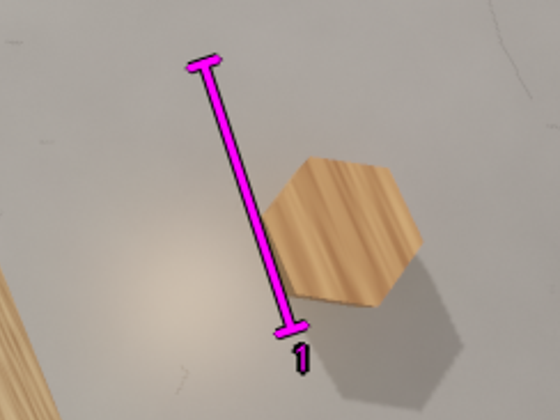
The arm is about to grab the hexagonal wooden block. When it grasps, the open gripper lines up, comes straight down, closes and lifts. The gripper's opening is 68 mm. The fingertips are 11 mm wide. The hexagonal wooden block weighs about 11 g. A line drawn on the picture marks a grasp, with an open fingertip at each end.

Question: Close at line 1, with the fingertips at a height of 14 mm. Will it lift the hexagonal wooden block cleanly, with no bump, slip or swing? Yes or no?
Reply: No
